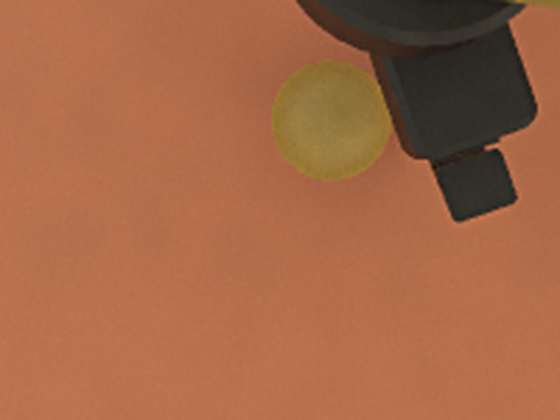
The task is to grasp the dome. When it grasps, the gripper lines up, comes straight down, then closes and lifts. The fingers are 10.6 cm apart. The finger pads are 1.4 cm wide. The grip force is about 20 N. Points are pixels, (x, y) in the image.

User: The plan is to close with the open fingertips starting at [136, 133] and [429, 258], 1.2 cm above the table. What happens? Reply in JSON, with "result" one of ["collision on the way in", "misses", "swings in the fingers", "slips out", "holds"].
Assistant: {"result": "misses"}
